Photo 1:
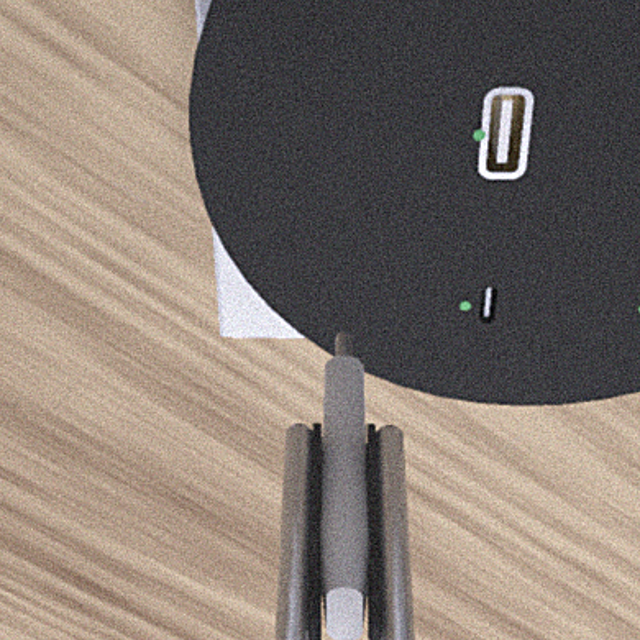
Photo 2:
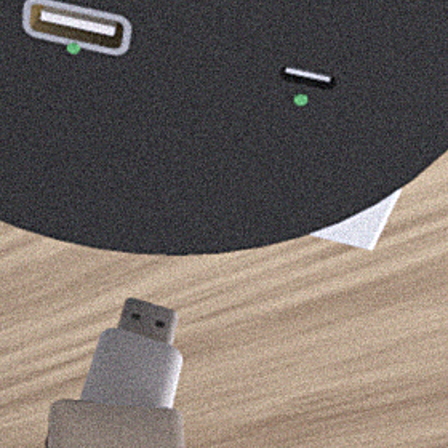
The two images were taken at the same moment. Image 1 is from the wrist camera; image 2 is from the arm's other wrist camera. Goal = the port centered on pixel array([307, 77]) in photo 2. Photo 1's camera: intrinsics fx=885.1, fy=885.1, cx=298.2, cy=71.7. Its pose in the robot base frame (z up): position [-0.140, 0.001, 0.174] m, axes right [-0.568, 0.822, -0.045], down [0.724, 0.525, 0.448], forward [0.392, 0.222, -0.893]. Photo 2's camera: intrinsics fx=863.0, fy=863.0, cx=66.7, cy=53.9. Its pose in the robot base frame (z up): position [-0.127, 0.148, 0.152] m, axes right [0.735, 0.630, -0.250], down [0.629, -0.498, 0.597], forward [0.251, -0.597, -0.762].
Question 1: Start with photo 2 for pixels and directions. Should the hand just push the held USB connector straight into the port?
No. Tilt the held USB connector's rear end 3° right, pivoting on its leading end. Shift the held USB connector 18.0 mm right and 25.3 mm closer to the camera. Then push it straight in.
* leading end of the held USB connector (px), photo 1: (344, 352)
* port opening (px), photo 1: (488, 305)
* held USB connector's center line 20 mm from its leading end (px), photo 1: (344, 458)
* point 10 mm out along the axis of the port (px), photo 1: (496, 343)
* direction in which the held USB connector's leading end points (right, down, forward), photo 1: [0.05, -0.41, 0.91]
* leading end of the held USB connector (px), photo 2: (152, 307)
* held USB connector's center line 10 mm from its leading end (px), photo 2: (136, 364)
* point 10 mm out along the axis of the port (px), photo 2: (305, 120)
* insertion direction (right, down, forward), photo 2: [0.25, -0.60, 0.76]
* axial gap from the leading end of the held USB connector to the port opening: 28.7 mm
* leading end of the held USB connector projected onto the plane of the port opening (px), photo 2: (180, 173)
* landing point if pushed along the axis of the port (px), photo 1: (344, 236)
